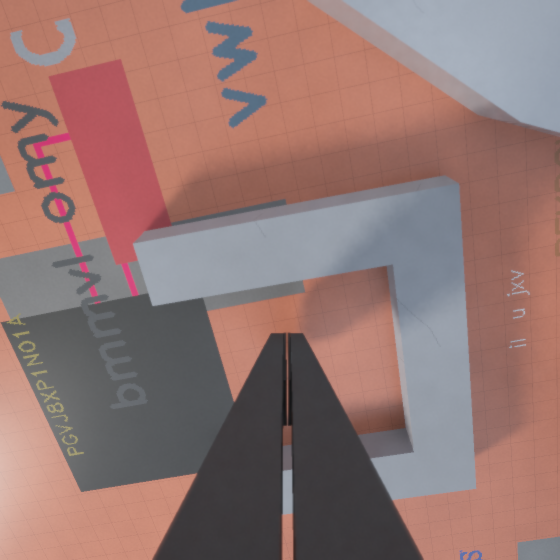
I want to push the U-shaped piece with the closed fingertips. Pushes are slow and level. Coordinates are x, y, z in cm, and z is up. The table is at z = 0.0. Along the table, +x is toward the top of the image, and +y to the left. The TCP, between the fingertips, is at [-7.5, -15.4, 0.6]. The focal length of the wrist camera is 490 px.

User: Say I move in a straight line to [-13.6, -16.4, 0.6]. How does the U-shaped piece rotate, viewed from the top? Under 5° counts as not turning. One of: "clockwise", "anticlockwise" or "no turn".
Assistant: anticlockwise

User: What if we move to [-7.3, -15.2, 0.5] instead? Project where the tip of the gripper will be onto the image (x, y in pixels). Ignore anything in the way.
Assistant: [282, 346]
